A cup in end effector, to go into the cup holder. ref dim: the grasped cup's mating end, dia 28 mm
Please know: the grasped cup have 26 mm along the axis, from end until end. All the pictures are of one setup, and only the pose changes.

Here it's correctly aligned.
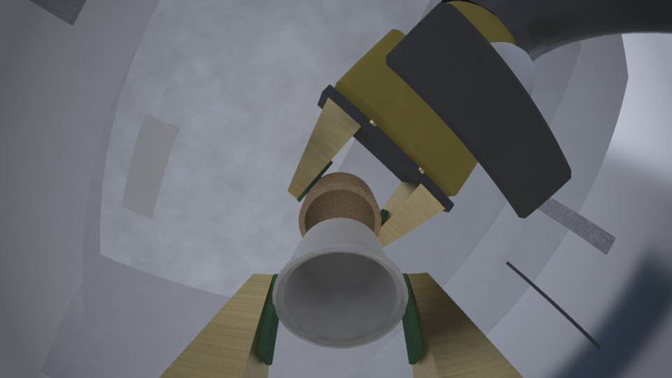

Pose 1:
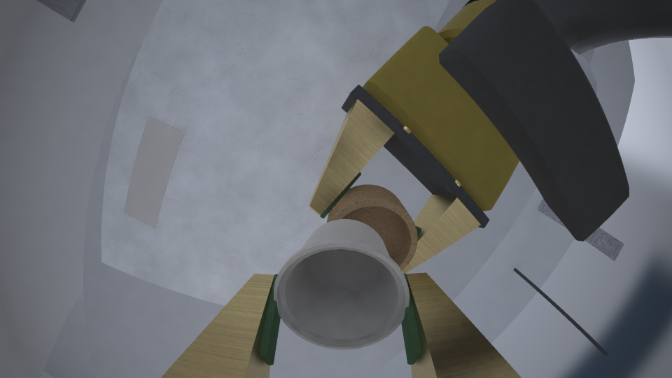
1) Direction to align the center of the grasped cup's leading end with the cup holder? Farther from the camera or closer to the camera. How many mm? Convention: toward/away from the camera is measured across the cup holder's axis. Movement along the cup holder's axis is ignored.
farther, 2.1 mm
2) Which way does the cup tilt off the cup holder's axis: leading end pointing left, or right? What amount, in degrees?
right, 2°
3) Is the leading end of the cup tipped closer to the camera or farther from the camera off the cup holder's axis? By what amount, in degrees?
farther, 2°
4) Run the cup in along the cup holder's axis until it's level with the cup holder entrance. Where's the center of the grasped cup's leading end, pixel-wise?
(345, 242)

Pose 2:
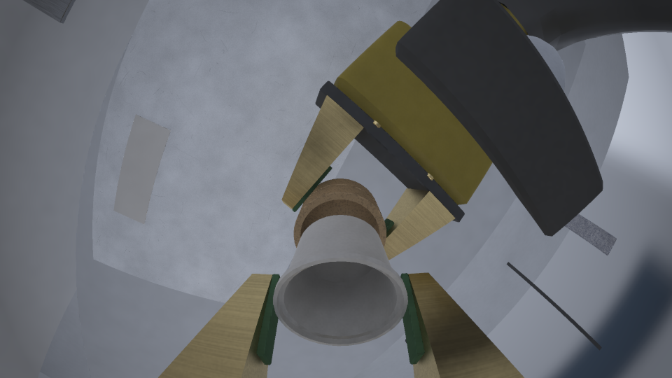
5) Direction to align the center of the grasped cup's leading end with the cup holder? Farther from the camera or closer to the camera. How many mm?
farther, 2.1 mm
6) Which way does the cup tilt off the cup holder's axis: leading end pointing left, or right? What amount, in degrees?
0°
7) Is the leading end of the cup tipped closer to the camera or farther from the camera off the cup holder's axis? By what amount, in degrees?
closer, 7°
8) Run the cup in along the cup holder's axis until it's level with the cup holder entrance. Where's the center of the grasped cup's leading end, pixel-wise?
(340, 232)

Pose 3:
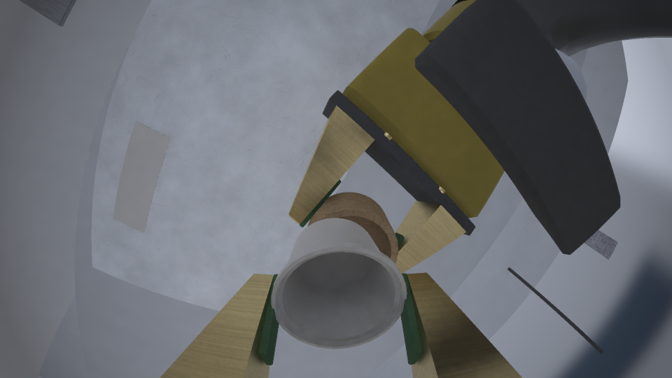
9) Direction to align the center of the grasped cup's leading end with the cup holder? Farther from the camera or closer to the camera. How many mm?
farther, 4.5 mm
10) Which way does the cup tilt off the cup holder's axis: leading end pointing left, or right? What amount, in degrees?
left, 5°
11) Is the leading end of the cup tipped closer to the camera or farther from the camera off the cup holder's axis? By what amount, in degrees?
closer, 1°
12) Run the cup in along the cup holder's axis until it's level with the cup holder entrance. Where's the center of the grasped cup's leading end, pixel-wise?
(334, 244)

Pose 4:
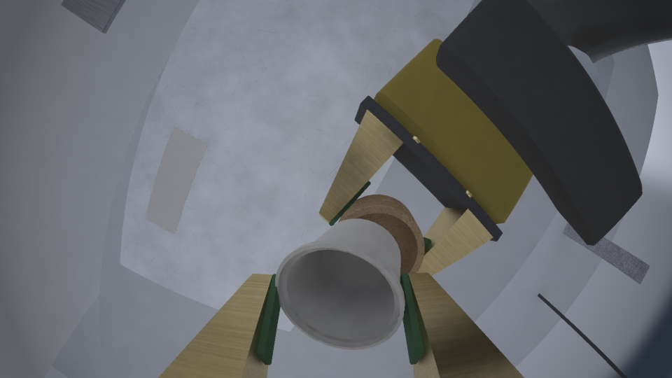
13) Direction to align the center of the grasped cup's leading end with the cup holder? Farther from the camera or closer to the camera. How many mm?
farther, 2.7 mm
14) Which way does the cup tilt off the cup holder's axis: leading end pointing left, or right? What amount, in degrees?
right, 10°
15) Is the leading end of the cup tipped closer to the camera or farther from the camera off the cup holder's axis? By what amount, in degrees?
closer, 5°
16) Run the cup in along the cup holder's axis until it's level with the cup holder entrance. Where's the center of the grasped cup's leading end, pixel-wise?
(360, 245)

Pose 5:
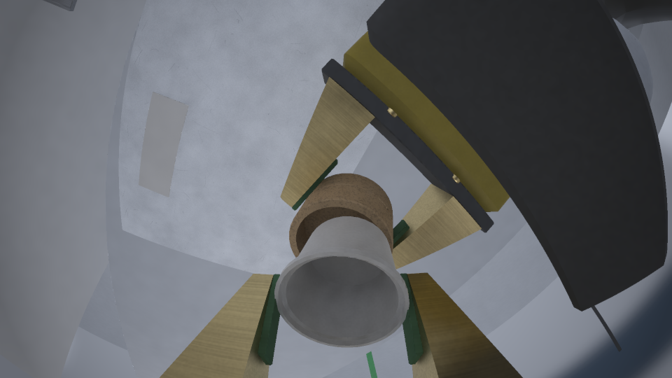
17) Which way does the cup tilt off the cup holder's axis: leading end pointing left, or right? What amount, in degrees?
left, 3°
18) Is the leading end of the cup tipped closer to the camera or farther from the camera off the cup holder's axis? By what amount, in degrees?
farther, 6°
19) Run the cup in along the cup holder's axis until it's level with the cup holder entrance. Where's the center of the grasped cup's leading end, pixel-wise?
(349, 249)

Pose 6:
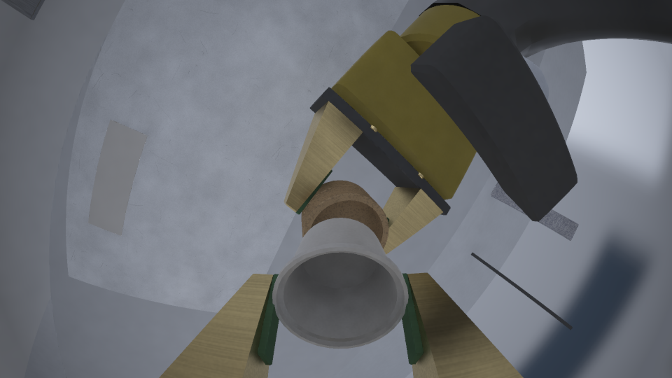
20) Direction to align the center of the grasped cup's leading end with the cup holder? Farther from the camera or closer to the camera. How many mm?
farther, 4.5 mm
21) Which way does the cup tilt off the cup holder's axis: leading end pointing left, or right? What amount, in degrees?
right, 9°
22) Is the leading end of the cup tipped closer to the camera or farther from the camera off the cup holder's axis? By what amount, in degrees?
farther, 3°
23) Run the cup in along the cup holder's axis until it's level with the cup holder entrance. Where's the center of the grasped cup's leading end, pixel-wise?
(331, 231)

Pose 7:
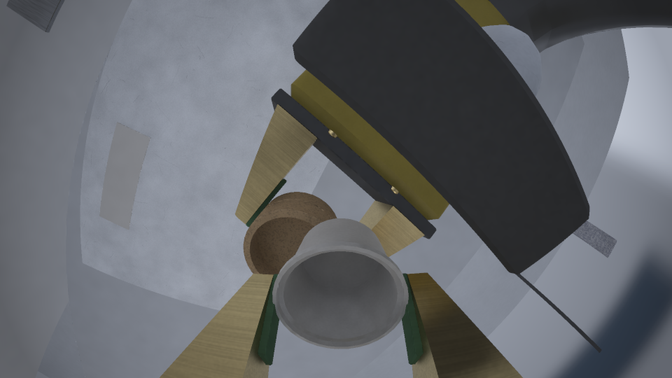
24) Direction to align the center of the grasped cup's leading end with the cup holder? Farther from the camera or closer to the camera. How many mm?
farther, 7.2 mm
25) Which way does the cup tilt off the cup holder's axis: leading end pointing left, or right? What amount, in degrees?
right, 1°
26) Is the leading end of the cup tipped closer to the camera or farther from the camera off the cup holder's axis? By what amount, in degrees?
farther, 1°
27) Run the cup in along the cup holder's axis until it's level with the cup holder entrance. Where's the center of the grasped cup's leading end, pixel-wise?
(340, 248)
